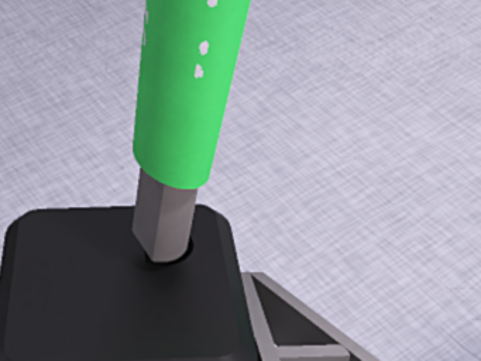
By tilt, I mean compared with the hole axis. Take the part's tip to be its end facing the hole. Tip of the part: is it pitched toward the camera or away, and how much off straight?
Toward, 2°
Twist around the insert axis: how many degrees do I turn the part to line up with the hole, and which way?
22°, clockwise
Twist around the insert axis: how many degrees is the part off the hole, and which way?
22°, counterclockwise
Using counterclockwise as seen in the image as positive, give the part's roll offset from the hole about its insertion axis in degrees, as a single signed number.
22
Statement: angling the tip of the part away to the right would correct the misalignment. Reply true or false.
true
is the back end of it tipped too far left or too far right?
right
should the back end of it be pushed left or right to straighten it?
left
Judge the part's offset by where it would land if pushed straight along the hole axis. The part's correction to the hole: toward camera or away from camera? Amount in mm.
Away from camera, 2 mm.
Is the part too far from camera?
No
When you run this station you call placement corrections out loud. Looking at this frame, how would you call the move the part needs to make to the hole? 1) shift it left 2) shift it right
2
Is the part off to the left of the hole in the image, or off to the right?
It's off to the left.
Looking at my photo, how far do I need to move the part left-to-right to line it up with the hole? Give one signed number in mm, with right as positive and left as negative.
+1 mm
